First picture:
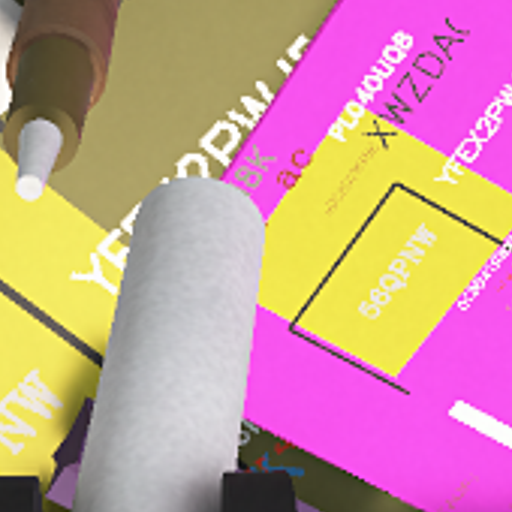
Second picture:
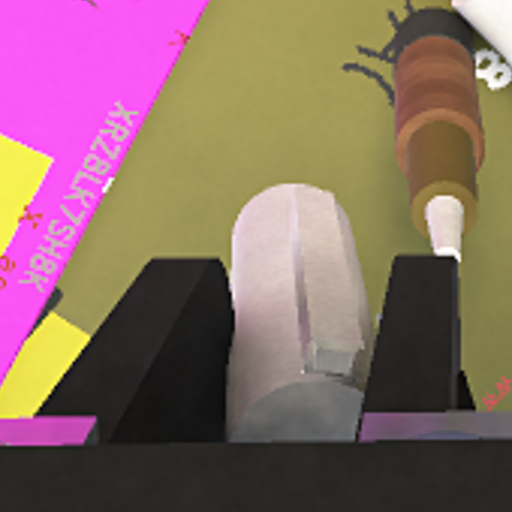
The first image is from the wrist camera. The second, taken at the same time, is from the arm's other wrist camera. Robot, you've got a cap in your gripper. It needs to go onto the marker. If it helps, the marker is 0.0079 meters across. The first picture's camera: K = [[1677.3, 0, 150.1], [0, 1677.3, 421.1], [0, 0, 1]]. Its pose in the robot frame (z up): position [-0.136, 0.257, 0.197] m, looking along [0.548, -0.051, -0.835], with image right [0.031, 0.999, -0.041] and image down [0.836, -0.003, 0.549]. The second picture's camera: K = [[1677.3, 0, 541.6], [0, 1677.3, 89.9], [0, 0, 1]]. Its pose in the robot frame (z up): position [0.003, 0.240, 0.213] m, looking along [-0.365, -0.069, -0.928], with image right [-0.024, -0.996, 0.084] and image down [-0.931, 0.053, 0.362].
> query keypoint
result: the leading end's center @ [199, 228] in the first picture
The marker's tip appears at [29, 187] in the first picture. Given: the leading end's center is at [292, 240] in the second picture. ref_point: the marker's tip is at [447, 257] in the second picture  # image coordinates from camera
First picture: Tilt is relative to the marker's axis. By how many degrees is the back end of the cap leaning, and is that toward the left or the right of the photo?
3°, toward the left.

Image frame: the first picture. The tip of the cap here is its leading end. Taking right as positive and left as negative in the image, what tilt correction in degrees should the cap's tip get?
-3°

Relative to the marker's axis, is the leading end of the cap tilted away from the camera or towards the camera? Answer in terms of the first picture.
Towards

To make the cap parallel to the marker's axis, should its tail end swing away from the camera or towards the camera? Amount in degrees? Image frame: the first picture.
Towards, 11 deg

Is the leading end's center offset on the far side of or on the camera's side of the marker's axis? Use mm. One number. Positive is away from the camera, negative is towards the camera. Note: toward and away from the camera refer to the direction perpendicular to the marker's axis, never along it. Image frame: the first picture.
1

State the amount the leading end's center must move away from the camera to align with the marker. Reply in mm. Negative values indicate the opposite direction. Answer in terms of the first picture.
-1
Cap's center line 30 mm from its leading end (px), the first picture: [157, 471]
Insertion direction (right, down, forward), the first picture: [0.04, -0.55, 0.84]
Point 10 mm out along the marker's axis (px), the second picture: [450, 306]
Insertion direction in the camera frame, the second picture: [-0.08, -0.36, 0.93]
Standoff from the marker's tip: 1 mm
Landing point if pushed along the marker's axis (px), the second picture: [293, 234]
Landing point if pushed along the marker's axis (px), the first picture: [200, 222]

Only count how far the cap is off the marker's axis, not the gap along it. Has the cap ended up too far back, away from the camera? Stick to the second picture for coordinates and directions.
No

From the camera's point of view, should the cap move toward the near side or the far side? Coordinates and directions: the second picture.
Toward the far side.

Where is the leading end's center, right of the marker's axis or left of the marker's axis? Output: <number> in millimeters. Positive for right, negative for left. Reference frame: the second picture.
-15

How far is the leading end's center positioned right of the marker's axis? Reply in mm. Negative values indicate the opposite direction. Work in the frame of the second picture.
-15
